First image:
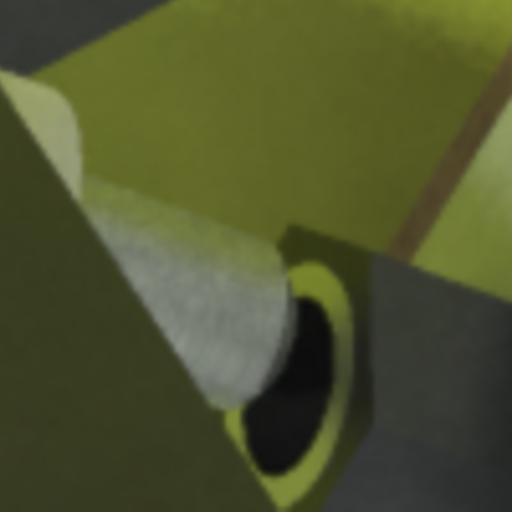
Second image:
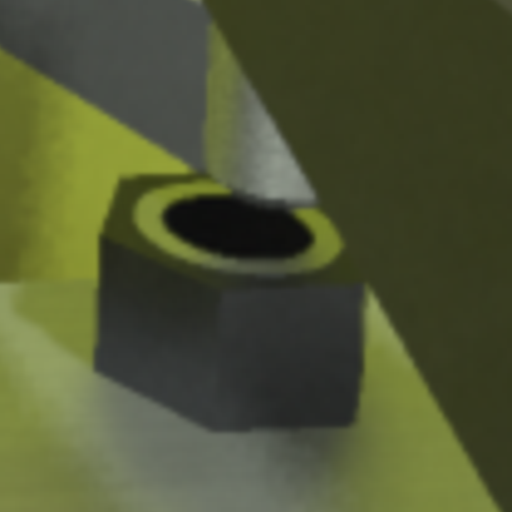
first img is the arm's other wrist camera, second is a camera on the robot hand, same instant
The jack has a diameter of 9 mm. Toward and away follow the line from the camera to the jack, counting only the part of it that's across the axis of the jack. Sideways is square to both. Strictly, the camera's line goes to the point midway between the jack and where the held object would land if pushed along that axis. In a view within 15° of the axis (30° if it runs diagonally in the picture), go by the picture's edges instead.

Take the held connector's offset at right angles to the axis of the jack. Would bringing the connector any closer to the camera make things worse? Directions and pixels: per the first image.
Yes

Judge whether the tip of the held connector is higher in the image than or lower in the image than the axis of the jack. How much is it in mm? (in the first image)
2.1 mm higher

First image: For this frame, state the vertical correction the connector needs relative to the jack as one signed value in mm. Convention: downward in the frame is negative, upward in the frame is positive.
-2.1 mm

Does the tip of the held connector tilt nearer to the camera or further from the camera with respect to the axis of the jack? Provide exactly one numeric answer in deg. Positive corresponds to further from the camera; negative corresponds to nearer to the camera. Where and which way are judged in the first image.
0
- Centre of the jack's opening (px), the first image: [288, 385]
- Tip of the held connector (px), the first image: [264, 331]
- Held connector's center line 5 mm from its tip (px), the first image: [173, 298]
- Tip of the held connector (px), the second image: [274, 188]
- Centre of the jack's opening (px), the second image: [236, 227]
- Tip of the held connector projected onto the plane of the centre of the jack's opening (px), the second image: [271, 224]
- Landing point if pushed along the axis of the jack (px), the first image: [309, 347]
